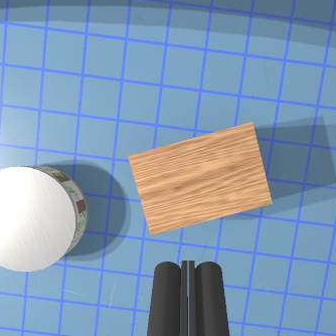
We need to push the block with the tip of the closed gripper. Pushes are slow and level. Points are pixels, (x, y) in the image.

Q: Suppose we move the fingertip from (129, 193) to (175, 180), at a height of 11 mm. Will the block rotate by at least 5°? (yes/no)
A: no
